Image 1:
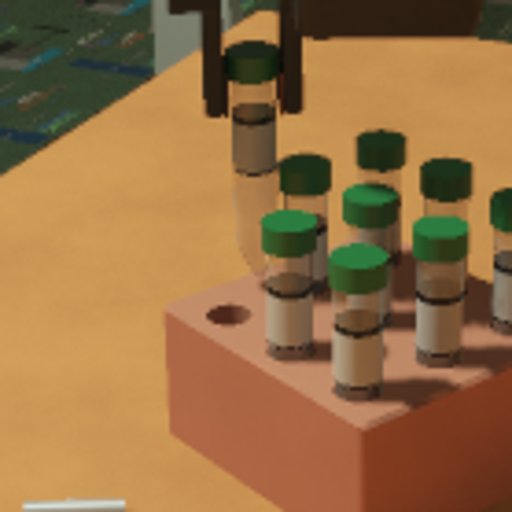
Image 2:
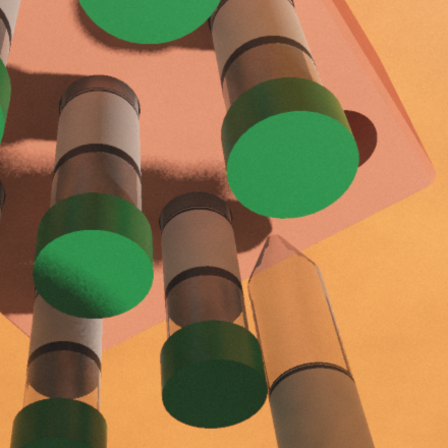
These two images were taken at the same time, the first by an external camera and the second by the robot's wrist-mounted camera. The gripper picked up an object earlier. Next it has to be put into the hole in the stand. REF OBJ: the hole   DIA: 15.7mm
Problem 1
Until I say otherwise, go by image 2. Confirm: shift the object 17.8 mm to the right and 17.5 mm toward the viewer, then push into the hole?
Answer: Yes. It's already straight, so go ahead.
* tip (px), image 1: [258, 275]
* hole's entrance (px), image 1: [228, 315]
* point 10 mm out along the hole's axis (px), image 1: [228, 288]
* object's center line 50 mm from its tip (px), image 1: [254, 144]
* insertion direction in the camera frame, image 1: [0.02, 0.91, 0.41]
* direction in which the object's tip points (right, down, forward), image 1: [0.03, 0.90, 0.43]
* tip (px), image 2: [274, 241]
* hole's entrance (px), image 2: [338, 143]
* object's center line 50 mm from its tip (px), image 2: [321, 431]
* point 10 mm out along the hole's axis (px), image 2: [348, 172]
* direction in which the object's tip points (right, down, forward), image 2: [-0.04, -0.58, 0.81]
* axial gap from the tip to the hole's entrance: 3.8 mm
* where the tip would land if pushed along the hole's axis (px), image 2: [272, 229]
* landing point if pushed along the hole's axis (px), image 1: [259, 285]
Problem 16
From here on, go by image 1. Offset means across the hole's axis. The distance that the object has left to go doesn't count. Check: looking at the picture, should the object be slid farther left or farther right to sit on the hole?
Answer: Farther left
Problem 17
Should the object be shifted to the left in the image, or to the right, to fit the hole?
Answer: It should be shifted to the left.
